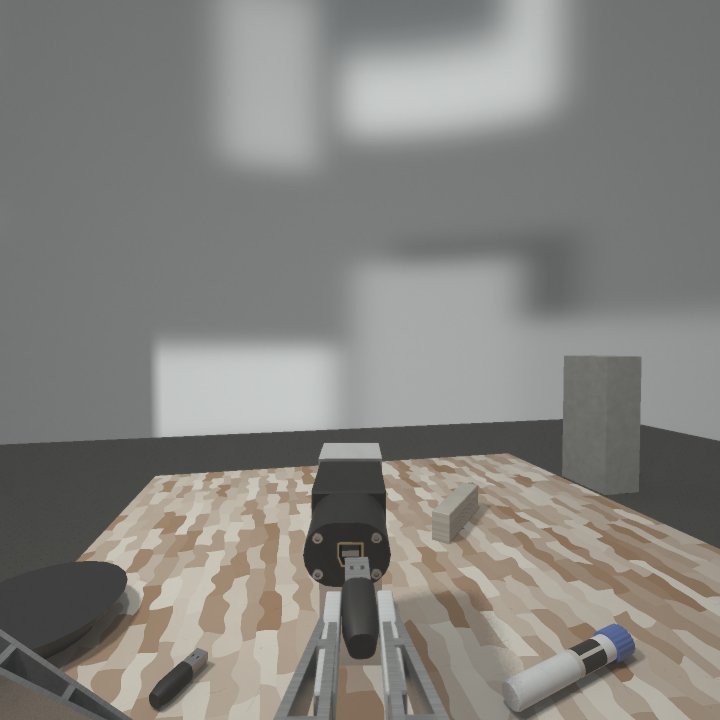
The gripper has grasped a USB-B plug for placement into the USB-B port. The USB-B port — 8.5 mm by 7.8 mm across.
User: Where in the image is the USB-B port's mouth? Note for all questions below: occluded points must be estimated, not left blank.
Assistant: (350, 554)

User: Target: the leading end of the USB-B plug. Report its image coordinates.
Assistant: (356, 566)

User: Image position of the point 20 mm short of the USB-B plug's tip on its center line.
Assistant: (359, 610)

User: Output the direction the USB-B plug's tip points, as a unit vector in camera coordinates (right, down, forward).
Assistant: [-0.05, -0.13, 0.99]

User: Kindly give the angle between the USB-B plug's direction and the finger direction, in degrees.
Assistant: 7

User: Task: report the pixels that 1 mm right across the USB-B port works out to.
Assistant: 2.7

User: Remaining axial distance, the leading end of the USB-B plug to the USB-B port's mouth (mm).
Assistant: 11.7 mm

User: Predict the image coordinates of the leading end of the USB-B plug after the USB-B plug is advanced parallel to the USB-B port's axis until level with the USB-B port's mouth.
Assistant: (356, 549)

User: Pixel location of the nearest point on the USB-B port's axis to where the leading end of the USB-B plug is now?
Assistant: (349, 572)

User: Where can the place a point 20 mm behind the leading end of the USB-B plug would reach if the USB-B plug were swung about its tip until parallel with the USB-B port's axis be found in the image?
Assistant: (356, 604)

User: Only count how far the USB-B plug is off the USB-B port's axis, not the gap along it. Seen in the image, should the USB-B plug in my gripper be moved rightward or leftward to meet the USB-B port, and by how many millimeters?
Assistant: Leftward, 2.2 mm

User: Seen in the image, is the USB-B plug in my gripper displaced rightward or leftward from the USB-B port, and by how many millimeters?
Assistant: Rightward, 2.2 mm

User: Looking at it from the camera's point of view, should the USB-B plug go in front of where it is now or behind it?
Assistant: behind

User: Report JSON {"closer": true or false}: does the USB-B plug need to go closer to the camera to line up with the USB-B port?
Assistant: {"closer": false}

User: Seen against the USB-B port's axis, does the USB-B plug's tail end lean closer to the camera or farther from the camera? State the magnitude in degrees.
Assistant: 6° farther

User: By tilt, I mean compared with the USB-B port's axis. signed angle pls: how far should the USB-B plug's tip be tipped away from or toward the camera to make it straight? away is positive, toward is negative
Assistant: +6°

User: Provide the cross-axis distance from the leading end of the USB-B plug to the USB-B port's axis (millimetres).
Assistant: 3.0
